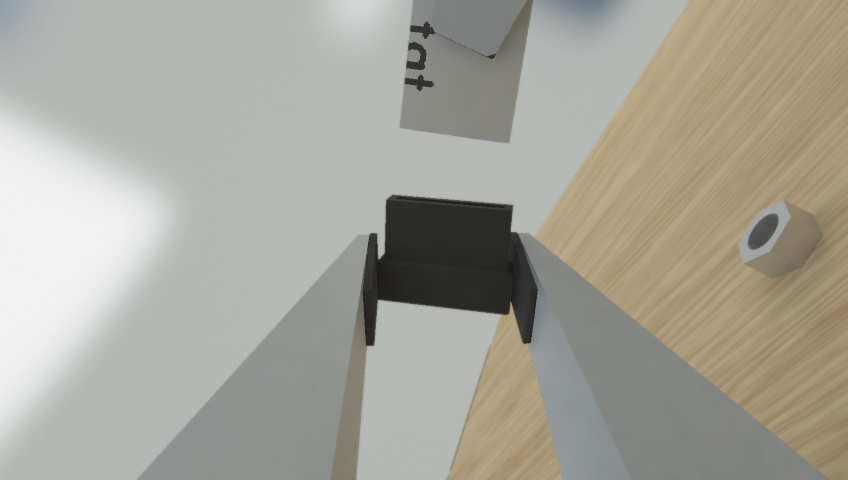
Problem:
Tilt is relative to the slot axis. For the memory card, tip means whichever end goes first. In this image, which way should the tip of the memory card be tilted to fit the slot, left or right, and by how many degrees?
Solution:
Right, 4 degrees
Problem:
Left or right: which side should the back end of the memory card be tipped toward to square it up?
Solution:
Left
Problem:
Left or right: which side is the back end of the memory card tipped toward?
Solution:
Right
